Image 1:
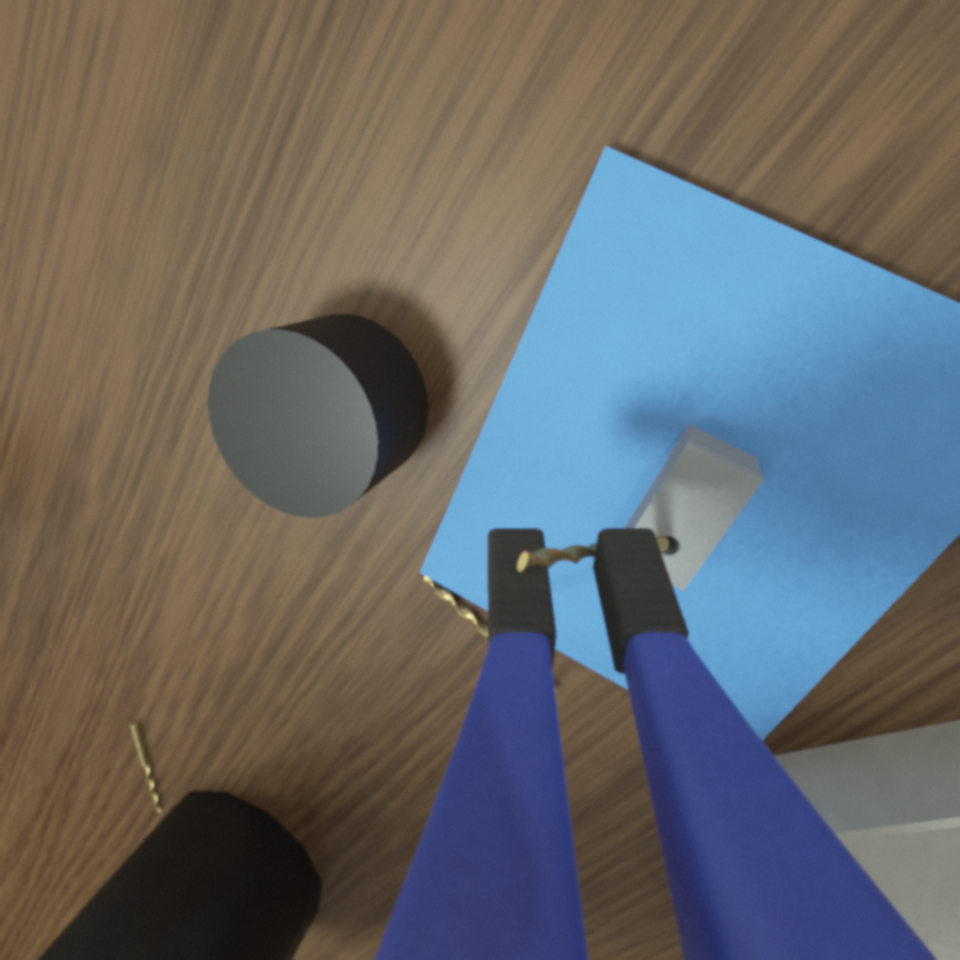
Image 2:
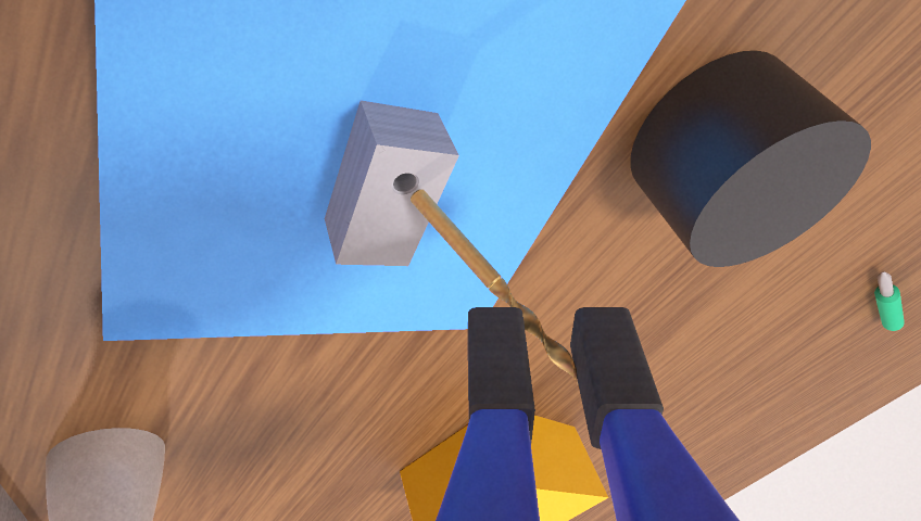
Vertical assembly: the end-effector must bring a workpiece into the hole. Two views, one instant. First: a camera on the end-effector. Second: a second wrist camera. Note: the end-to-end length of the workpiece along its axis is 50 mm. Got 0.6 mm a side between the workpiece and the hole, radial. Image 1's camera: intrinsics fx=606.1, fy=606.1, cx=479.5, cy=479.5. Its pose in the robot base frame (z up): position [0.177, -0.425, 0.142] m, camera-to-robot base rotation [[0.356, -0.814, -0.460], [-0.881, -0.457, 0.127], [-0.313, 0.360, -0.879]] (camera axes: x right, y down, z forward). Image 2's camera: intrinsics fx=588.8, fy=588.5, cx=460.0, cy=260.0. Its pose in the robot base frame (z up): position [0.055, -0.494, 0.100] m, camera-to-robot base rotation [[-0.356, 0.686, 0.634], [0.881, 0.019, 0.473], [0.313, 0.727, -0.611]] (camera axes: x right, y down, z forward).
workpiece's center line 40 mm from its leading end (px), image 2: (560, 356)

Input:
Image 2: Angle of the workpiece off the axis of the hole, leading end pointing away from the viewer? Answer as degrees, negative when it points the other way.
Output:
-24

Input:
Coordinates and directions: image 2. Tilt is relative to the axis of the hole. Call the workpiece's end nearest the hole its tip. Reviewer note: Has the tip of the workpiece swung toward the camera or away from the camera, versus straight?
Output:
The tip has swung 24° toward the camera.
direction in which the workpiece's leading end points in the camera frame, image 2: [-0.65, -0.73, 0.21]
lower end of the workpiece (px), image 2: (416, 194)
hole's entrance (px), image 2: (405, 183)
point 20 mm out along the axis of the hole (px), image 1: (664, 595)
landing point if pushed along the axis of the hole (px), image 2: (413, 188)

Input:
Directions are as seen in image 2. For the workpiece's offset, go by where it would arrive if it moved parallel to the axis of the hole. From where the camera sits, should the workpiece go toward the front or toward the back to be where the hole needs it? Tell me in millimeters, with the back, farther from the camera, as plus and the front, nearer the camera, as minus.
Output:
-2 mm

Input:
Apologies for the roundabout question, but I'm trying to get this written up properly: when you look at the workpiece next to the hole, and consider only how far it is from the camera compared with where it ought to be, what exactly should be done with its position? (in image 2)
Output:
Move it closer to the camera
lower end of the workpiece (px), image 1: (661, 543)

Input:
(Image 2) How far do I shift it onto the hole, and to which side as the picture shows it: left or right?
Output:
1 mm to the left

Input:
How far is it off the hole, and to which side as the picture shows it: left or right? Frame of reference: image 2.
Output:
1 mm to the right

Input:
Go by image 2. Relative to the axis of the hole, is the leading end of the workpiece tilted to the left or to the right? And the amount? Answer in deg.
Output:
left, 19°

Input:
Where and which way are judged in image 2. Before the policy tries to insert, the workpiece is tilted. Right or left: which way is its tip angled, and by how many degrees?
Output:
Left, 19 degrees
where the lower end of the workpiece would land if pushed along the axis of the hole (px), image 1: (662, 539)
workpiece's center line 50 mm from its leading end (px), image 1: (524, 561)
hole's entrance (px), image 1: (668, 546)
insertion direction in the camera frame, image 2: [-0.31, -0.73, 0.61]
